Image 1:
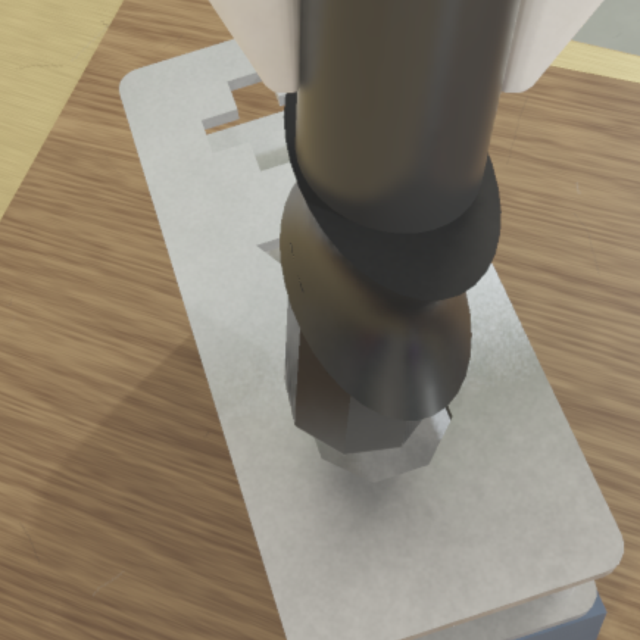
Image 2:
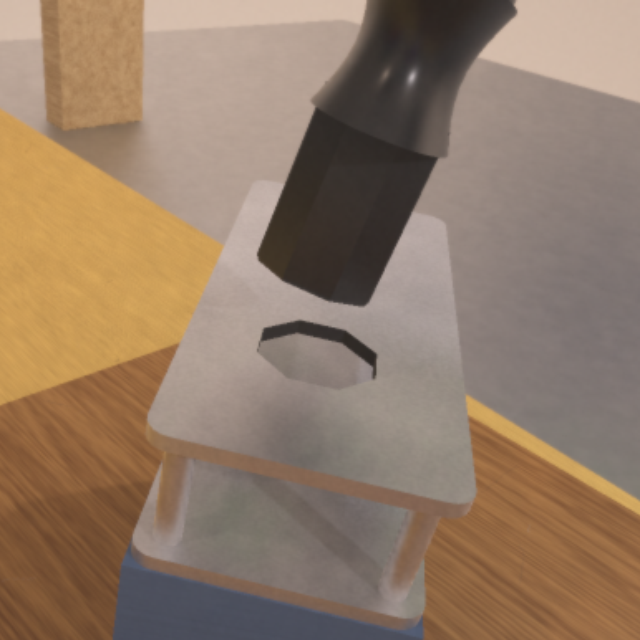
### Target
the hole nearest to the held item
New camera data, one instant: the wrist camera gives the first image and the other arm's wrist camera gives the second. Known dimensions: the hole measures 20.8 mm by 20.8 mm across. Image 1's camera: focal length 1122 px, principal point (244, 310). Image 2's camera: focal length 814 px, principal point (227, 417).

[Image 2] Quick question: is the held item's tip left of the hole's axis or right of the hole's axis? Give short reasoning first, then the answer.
Tip at (313, 278), hole at (318, 352)
Gap along the axis ≈ 15.1 mm
Pushed straight in, it lands at (294, 356)
Its miss has a component of 21.8 px left
Scale that way ≈ 5.77 px/mm
Offset = 21.8 / 5.77 = 3.8 mm
Answer: Left
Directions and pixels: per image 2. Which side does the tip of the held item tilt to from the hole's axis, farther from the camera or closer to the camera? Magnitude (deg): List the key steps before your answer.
If it were straight, the held item would be seen about 65° from end-on
It's seen about 76° from end-on
Its rear end leans 76 - 65 = 11° farther from the camera, so its tip points closer to the camera
Answer: Closer, 11°
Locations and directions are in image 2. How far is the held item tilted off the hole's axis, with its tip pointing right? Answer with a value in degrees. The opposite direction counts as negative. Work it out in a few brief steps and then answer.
Tip at (313, 278)
30 mm back along its center line: (395, 92)
If it were straight, that would be at (360, 86)
The difference has a component of 35.7 px right
At about 7.03 px/mm, that's 35.7 / 7.03 = 5.1 mm
Its rear end leans asin(5.1 / 30) = 10° that way, so its tip points left
Answer: -10
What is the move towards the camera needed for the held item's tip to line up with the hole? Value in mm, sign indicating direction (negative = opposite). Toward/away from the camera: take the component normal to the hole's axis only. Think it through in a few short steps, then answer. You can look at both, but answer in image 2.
Image 2: tip at (313, 278), hole at (318, 352)
Image 1: tip at (356, 397), hole at (377, 412)
Let g be the gap along the axis, d the offset away from image 2's camera, and s the offset to the right in image 2
s ≈ -3.8 mm
In image 2 it looks 11.4 mm out along the axis: 0.87 g + 0.5 d + 0.01 s = 11.4
In image 1 it looks 2.2 mm out along the axis: 0.39 g + 0.89 d + 0.25 s = 2.2
Solving: g = 14.9 mm, d = -3.0 mm
Answer: -3.0
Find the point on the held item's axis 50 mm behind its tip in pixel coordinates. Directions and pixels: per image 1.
(392, 114)
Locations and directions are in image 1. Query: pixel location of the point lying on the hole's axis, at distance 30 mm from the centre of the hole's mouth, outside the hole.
(373, 321)
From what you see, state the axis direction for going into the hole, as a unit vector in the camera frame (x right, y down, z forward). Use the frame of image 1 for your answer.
[0.12, 0.47, 0.87]
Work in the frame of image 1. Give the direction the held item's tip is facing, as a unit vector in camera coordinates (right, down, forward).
[0.00, 0.66, 0.75]
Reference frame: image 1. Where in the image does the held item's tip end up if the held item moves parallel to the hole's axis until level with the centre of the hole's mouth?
(360, 437)
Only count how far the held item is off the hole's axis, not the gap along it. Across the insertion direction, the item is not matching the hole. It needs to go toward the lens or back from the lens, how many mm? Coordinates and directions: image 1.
Back from the lens, 4.0 mm.
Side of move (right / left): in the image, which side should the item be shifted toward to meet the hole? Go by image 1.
Right
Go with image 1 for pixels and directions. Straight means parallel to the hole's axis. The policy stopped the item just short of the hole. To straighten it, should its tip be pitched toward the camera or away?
Its tip should be pitched away from the camera.
